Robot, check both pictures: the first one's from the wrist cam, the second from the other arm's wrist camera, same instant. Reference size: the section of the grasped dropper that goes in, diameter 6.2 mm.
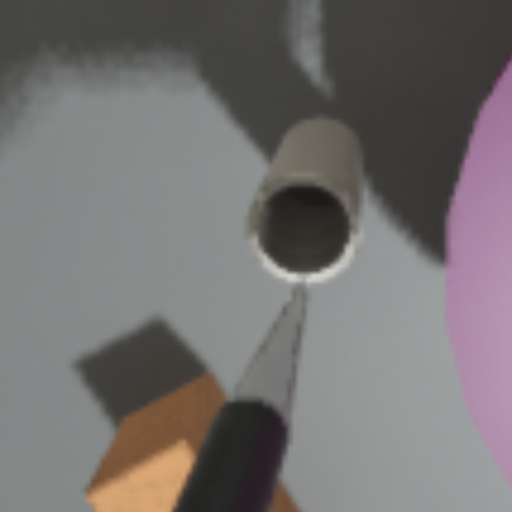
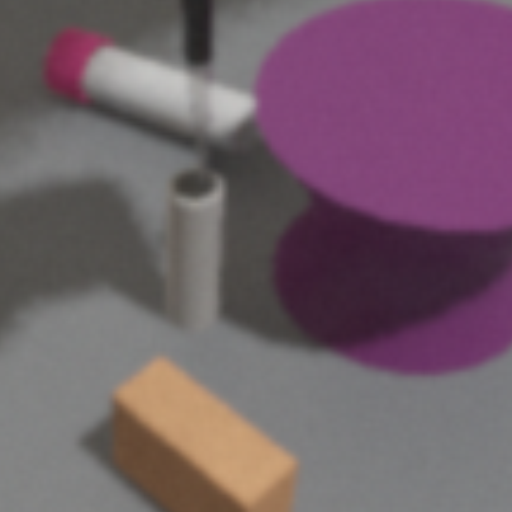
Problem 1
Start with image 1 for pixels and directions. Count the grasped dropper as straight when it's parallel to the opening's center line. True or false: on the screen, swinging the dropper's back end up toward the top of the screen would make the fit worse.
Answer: False

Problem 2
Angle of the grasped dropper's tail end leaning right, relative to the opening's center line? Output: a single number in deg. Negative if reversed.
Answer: -3

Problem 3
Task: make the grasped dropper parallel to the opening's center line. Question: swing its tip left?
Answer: Yes

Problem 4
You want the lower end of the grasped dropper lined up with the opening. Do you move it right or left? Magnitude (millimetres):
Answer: 0.2 mm left

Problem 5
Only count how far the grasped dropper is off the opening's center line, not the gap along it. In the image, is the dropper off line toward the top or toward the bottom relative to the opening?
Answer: Toward the bottom

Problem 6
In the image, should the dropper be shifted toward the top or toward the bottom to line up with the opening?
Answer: Toward the top
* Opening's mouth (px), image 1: [303, 229]
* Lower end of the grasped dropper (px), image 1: [304, 284]
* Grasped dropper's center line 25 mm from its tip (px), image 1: [273, 369]
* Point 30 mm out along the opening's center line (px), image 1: [285, 304]
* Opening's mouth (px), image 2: [194, 185]
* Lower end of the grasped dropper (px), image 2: [202, 183]
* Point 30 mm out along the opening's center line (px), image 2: [197, 86]
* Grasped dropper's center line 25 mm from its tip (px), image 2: [200, 104]
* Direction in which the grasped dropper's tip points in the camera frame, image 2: [0.13, 0.64, 0.76]
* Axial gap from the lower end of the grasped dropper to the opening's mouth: 5.2 mm
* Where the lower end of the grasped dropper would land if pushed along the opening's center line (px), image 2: [202, 199]
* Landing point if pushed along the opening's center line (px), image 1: [306, 271]

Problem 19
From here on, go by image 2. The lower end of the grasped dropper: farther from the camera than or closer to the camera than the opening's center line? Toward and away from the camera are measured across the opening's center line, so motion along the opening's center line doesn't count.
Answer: Closer

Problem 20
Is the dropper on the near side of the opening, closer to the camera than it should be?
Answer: Yes
